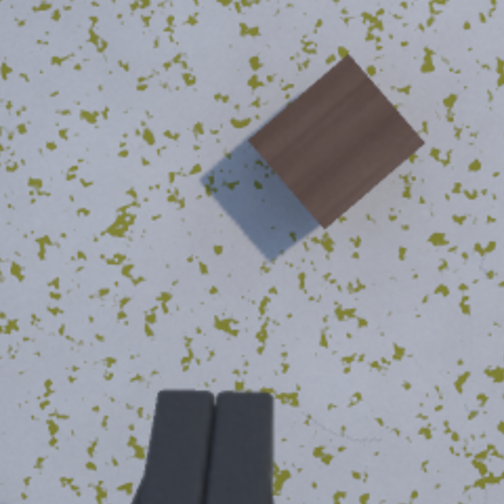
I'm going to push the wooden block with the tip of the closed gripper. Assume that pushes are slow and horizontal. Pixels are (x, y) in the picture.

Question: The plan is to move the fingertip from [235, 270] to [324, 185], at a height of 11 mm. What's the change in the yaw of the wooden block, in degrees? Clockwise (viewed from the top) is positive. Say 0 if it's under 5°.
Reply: -24
